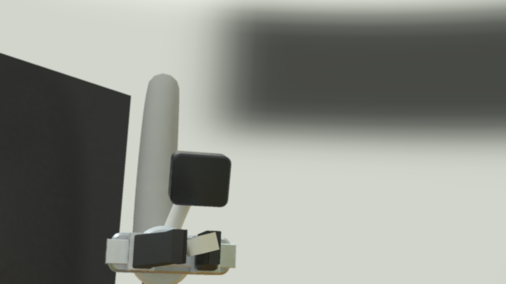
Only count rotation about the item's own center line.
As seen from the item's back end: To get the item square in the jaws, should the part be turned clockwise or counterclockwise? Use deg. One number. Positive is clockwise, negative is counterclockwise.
-16
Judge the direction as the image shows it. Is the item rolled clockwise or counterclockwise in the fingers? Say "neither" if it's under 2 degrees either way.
Counterclockwise
